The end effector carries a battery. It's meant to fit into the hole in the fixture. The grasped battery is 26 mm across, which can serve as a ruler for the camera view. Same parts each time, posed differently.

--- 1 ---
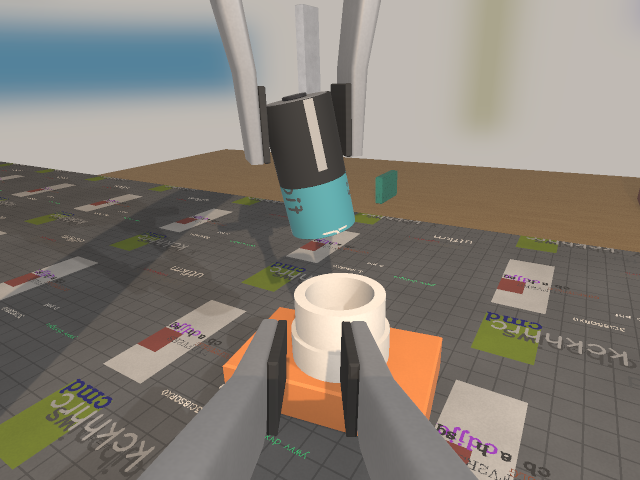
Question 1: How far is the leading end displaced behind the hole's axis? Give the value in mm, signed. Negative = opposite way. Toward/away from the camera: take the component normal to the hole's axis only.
8
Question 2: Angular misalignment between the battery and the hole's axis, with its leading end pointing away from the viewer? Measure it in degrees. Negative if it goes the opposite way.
2.2
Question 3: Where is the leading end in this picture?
(323, 226)
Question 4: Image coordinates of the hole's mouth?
(339, 292)
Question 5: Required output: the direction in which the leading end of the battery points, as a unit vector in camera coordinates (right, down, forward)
[0.21, 0.90, 0.38]

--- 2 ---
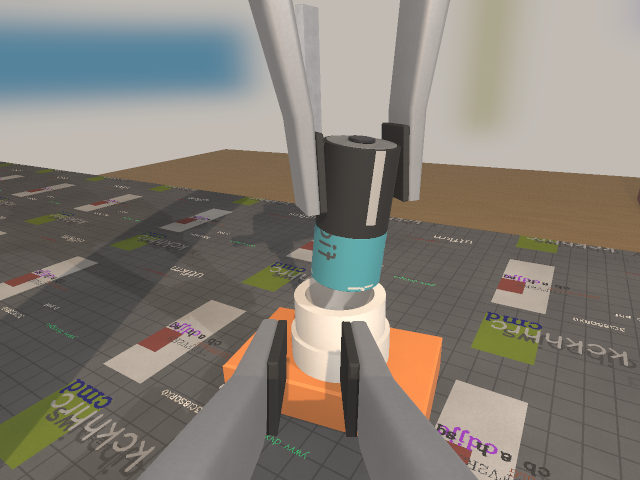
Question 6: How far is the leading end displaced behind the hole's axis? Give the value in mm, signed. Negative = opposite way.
-8
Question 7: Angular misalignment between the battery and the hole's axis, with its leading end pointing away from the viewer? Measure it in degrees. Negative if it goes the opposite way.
1.9
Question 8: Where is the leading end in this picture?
(345, 275)
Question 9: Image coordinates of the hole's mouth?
(339, 292)
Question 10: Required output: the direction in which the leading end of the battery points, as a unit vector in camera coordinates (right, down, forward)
[-0.09, 0.92, 0.39]

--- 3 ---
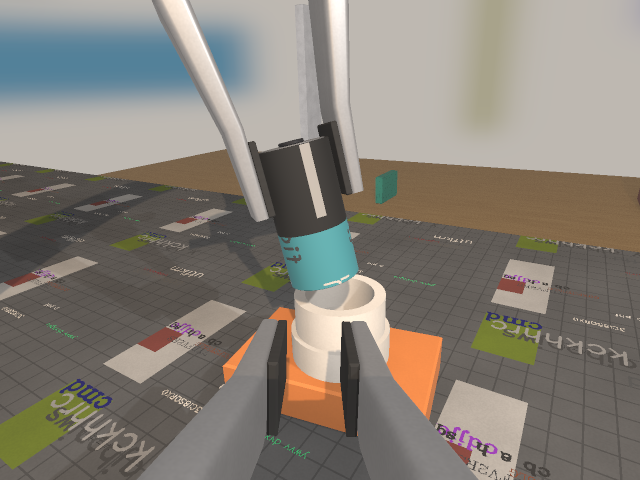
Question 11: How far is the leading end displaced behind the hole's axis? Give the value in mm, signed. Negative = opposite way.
-9
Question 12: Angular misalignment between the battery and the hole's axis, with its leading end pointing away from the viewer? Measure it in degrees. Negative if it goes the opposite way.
-5.1
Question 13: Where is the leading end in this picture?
(325, 276)
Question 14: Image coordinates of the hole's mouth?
(339, 292)
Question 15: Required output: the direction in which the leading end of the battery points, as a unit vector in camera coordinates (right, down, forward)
[0.24, 0.94, 0.26]

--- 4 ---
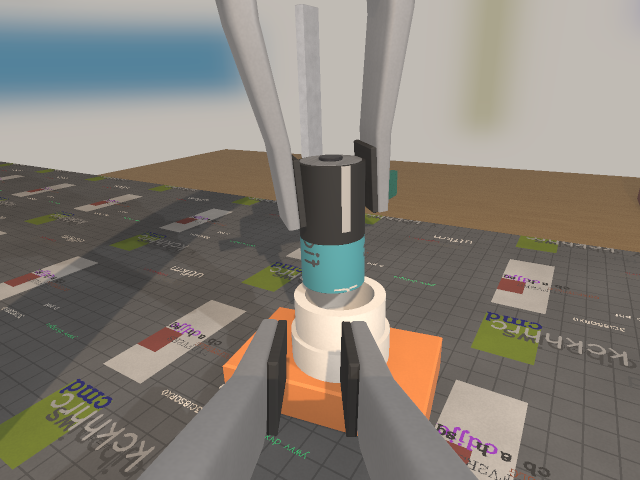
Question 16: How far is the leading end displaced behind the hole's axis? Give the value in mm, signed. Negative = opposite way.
6
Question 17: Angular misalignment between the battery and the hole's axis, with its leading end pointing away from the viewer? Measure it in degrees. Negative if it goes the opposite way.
0.0
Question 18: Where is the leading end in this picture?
(333, 279)
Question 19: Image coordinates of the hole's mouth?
(339, 292)
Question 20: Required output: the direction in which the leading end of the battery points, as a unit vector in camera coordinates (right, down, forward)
[0.03, 0.93, 0.35]

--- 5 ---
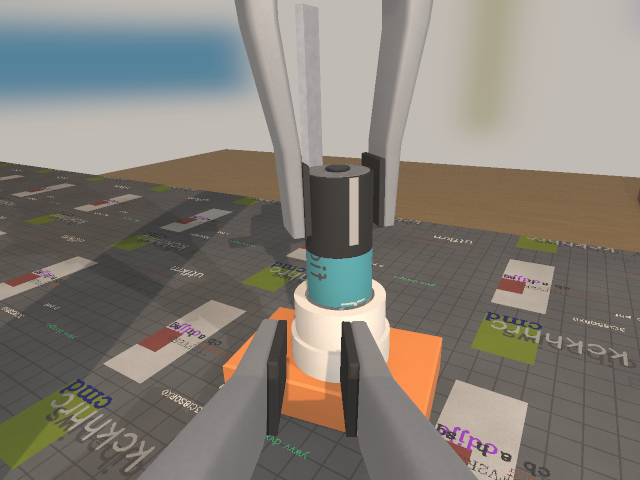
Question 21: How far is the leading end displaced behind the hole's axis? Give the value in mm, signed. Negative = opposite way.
0
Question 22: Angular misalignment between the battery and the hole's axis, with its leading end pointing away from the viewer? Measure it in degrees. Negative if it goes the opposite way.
0.0
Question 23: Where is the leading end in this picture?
(339, 292)
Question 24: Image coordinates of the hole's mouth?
(339, 292)
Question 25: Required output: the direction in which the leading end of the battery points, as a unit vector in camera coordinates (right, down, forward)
[0.03, 0.93, 0.35]
